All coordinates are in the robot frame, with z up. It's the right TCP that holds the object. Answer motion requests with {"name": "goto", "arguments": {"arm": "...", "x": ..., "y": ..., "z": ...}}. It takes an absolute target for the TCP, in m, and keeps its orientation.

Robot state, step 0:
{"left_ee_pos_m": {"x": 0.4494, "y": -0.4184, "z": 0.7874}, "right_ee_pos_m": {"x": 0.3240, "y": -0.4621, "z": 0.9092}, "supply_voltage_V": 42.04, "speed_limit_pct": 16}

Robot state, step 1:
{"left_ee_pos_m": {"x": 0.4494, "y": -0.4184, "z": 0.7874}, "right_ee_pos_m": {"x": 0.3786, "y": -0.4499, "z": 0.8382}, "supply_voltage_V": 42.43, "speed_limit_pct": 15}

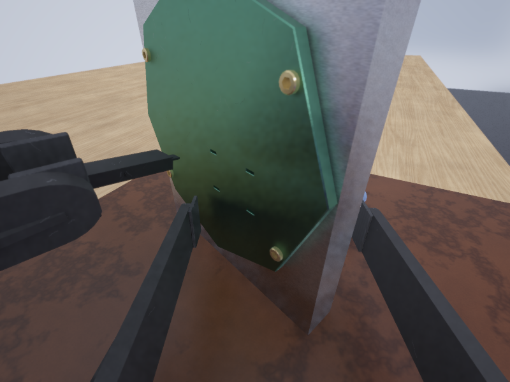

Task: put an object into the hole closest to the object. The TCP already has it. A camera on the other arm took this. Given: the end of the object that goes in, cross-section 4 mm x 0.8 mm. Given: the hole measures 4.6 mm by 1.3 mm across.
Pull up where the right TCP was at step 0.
{"x": 0.3240, "y": -0.4621, "z": 0.9092}
